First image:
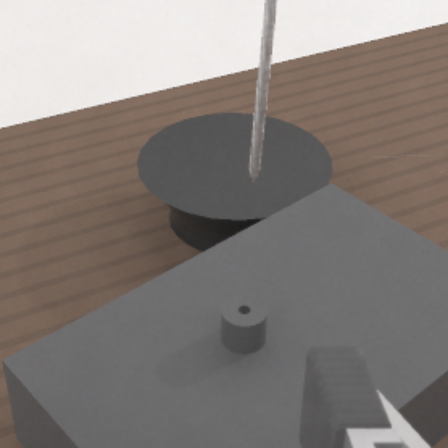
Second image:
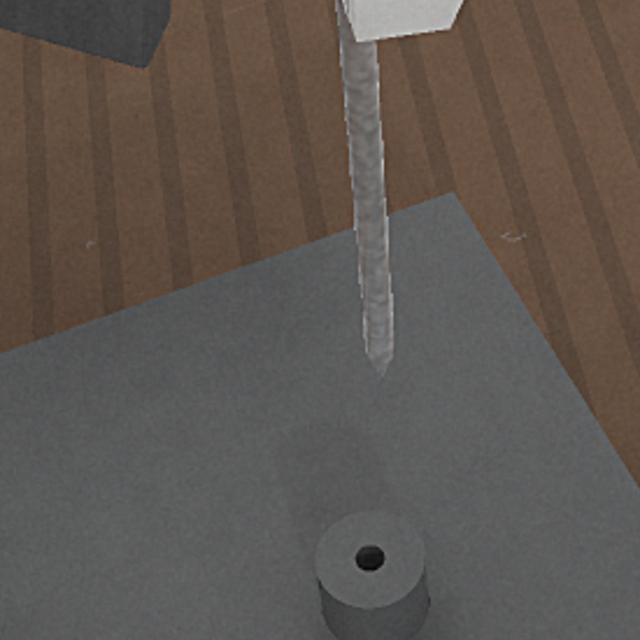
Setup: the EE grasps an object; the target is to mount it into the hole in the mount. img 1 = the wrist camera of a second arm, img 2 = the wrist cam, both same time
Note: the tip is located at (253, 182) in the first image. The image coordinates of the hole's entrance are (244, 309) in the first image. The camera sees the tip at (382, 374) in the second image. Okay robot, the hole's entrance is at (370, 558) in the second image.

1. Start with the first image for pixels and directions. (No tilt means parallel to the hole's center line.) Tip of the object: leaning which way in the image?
Left
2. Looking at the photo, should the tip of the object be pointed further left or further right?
It should be pointed further right.
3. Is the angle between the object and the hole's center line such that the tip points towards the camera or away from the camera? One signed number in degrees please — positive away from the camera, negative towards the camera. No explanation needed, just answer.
-2.1
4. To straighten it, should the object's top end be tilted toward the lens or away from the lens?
Toward the lens, 2.1 degrees.
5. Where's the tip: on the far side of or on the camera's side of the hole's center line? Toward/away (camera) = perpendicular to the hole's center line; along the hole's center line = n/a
Far side
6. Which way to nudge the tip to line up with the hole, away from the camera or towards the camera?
Towards
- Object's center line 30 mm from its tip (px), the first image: (267, 34)
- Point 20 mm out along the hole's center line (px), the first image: (246, 232)
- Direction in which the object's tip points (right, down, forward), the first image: [-0.05, 0.85, 0.52]
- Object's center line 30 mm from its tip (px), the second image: (362, 100)
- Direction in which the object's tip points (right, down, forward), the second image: [0.04, 0.62, 0.78]
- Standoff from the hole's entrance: 2.9 cm
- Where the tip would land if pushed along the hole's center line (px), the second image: (401, 577)
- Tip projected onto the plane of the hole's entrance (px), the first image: (248, 299)
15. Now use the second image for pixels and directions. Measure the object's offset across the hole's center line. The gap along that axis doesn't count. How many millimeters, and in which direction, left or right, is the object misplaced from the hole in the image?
2 mm, right
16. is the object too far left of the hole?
no
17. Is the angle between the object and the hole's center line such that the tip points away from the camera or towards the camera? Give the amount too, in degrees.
Away, 3.6 degrees
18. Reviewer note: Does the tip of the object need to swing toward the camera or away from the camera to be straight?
The tip needs to swing 3.6° toward the camera.
